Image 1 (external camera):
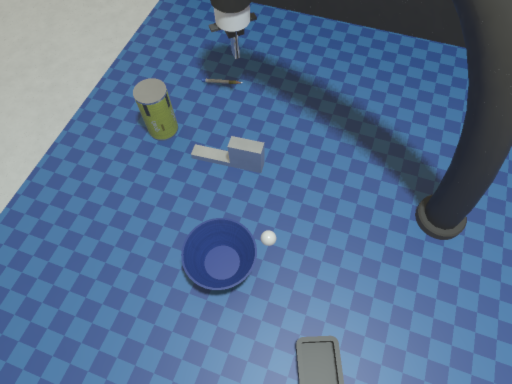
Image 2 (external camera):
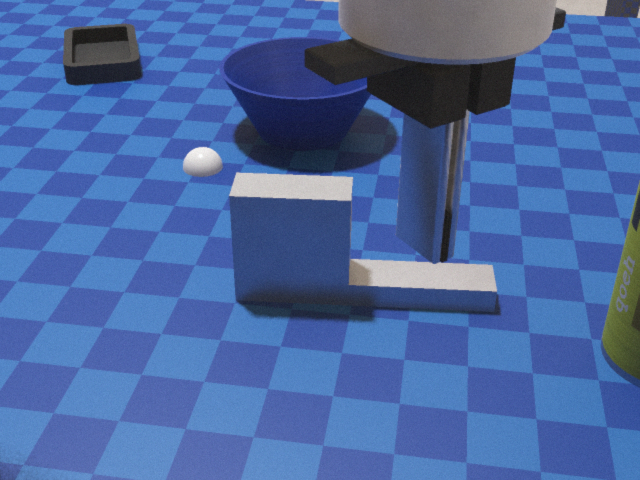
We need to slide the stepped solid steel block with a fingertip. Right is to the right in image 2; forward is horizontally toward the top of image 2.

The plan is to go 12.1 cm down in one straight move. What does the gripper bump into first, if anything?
Nothing
